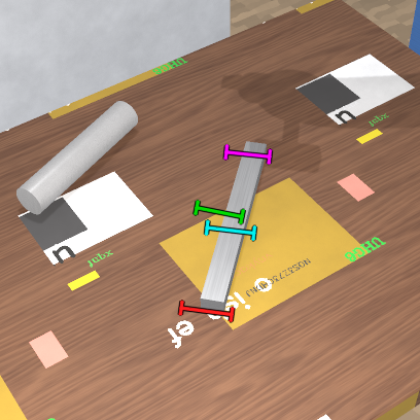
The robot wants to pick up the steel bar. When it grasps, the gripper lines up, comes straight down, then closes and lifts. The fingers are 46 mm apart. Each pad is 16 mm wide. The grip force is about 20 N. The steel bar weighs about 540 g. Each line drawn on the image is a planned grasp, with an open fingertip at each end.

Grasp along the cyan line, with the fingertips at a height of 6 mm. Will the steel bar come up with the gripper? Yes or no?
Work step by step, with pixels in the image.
Open fingertips: (207, 227) and (254, 233)
Way in: clear.
The fingers overlap it by 9 mm from their tips.
Width at the pads: 22 mm
Once gripped, the pads press on it head-on.
Weight: about 540 g
Center of mass: (236, 220), 12 mm horizontally from the middle of where it's gripped
The pads can hold that.
Answer: Yes
